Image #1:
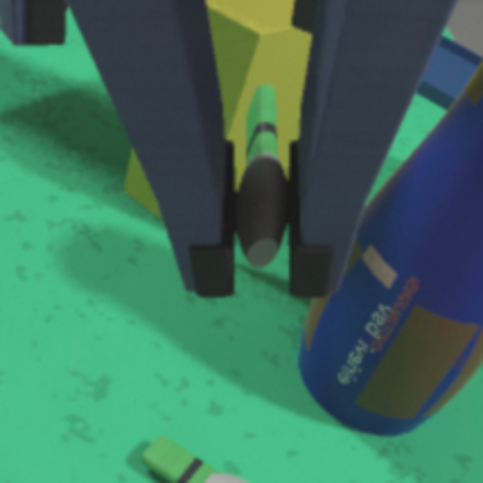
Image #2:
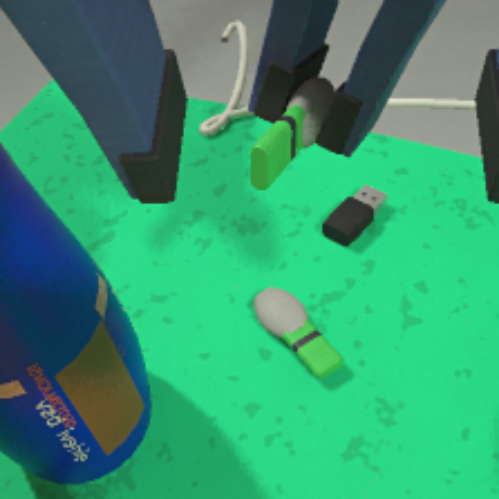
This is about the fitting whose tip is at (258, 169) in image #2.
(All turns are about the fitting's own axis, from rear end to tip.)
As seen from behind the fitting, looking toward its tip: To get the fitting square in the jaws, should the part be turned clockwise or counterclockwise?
Counterclockwise
